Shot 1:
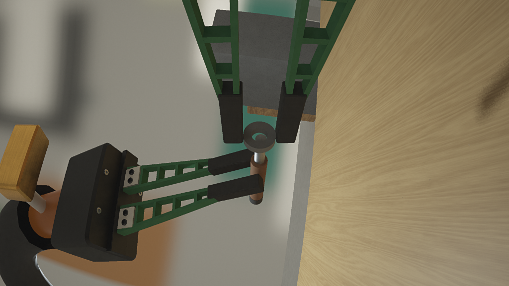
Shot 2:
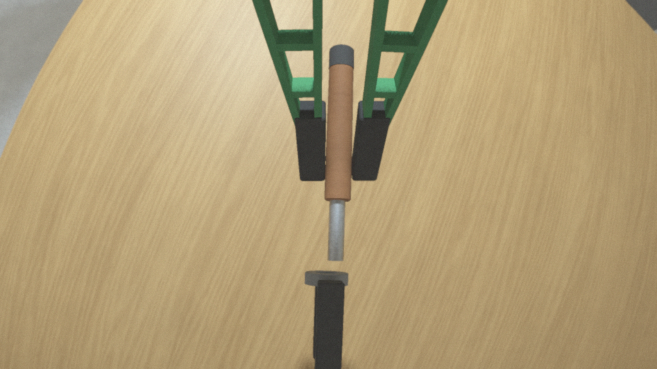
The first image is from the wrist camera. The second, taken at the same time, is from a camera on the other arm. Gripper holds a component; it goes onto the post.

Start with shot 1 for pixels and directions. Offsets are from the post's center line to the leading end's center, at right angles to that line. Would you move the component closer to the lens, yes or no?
No
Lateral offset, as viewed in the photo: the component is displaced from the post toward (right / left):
Left
